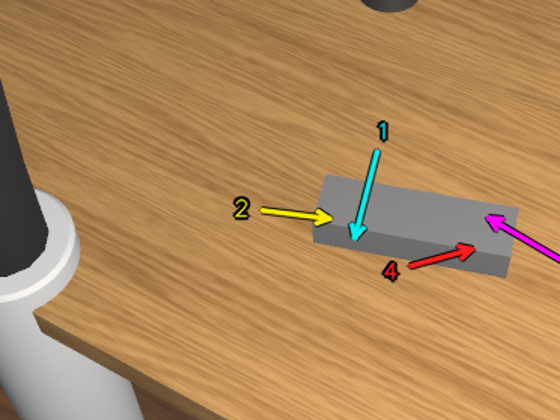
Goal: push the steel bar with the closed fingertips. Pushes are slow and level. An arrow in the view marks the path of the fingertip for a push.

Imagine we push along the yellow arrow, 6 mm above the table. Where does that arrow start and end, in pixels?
From [262, 210] to [329, 218]

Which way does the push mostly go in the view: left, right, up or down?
right

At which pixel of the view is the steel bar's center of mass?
[414, 225]

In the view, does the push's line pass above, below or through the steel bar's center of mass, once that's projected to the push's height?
Through it

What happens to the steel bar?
It slides along with almost no turn.
